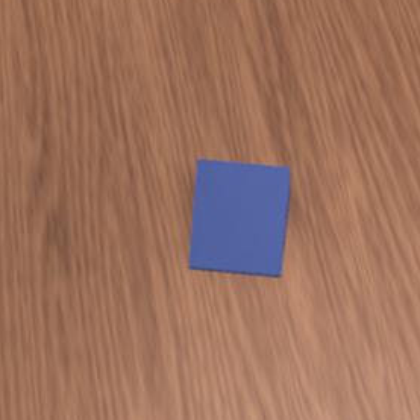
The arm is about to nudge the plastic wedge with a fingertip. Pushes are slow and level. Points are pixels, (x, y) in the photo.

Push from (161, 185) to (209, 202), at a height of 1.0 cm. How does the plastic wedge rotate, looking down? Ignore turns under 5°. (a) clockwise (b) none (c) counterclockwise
b
